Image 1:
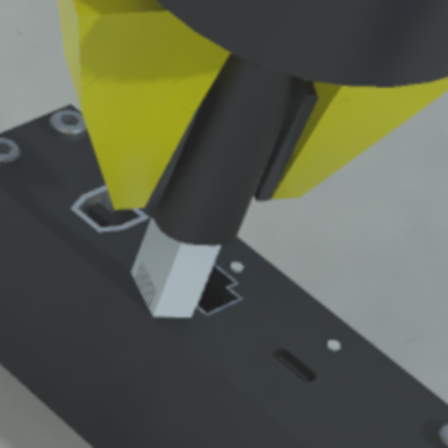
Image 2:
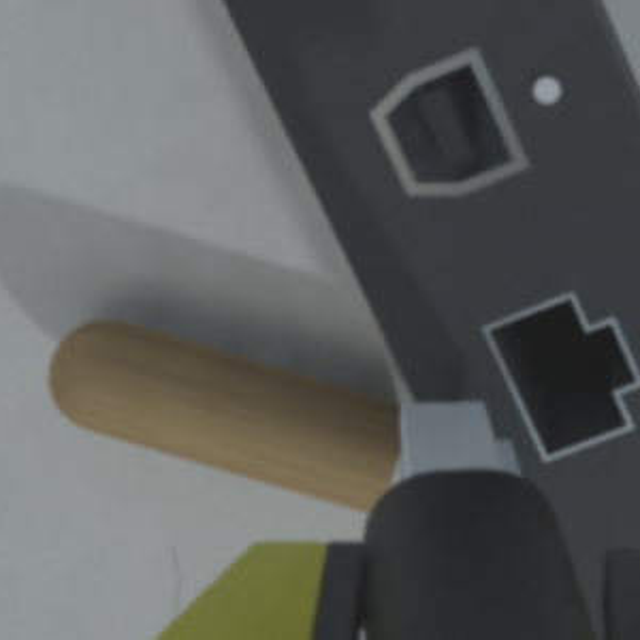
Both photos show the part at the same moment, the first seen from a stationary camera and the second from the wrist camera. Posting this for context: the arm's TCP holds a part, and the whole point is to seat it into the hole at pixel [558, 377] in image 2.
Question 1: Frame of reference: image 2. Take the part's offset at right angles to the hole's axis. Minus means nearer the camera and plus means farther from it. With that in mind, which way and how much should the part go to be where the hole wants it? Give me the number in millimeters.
-6.5 mm
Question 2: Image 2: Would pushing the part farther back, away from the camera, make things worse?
Yes
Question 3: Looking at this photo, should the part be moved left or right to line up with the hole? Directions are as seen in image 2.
It should be moved right.
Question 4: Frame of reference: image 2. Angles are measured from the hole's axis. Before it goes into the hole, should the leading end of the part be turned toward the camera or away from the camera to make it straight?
toward
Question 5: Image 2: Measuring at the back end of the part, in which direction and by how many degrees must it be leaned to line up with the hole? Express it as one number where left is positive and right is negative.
+8°
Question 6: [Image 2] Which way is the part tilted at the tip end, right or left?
Left
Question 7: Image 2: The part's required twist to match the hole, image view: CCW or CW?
CCW
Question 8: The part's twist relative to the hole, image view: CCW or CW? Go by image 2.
CW
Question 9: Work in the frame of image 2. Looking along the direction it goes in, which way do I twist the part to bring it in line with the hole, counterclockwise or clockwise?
Twist it 25° counterclockwise.
